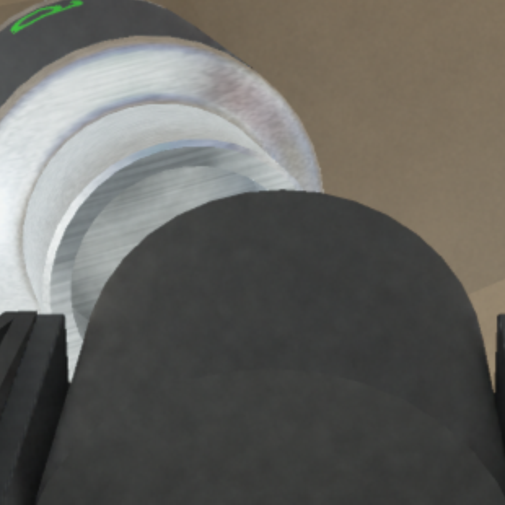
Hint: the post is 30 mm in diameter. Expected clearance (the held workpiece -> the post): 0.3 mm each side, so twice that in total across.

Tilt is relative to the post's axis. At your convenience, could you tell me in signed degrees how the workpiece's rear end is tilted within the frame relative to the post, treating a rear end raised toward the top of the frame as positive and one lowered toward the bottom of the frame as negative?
-8°
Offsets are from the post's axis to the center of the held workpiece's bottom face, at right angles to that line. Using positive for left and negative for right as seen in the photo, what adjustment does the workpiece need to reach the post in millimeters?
+2.3 mm
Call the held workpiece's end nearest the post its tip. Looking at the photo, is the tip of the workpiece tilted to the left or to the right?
To the right.
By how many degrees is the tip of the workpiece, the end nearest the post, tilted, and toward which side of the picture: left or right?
17° to the right
